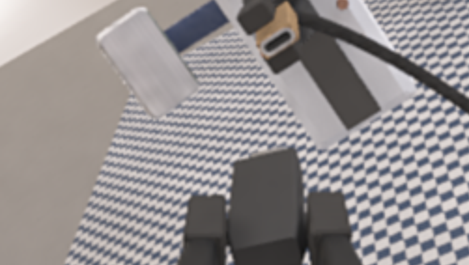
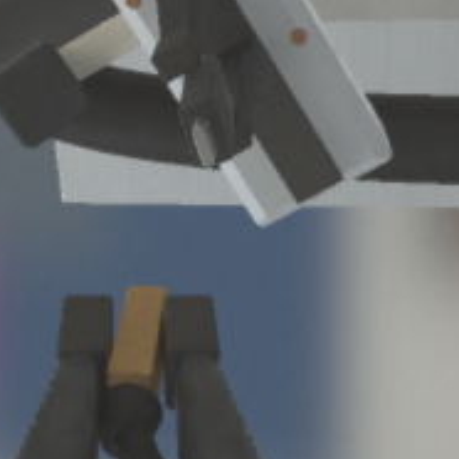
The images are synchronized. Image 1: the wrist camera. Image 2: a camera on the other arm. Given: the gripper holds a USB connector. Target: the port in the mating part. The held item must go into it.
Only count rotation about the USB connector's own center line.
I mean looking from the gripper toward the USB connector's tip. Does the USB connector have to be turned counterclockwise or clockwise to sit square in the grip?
Clockwise
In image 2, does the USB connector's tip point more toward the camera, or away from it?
Toward
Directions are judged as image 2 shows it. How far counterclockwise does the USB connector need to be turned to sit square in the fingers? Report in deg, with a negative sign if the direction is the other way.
13
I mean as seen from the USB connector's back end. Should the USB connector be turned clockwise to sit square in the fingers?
Yes
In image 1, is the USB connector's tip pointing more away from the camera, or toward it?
Away
